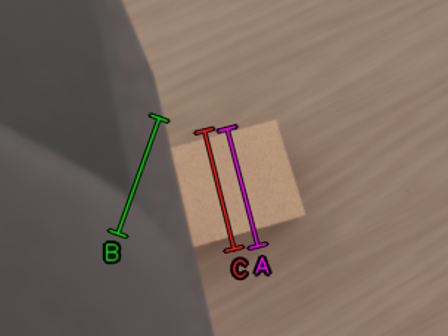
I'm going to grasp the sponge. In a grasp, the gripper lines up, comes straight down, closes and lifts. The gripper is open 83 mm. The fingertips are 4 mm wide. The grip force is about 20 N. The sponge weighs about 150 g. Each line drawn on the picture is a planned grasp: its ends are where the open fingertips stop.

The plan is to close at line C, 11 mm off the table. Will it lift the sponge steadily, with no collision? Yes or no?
Yes
